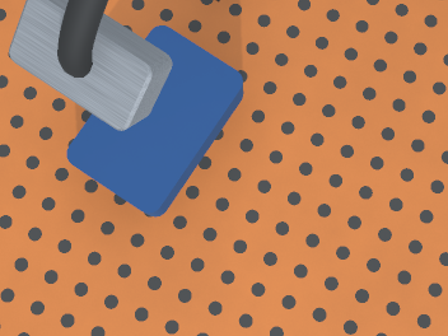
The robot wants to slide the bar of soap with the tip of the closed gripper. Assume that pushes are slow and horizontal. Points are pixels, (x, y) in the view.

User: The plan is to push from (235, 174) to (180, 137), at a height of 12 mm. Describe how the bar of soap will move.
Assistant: It slides along with almost no turn.
